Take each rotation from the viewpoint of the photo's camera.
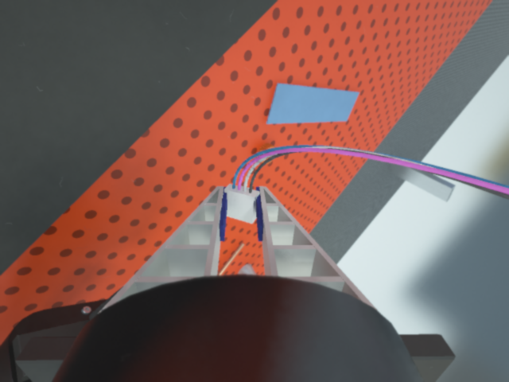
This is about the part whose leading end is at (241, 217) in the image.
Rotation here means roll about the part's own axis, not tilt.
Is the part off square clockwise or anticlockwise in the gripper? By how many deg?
clockwise, 24.7°

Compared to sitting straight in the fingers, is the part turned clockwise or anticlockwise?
clockwise
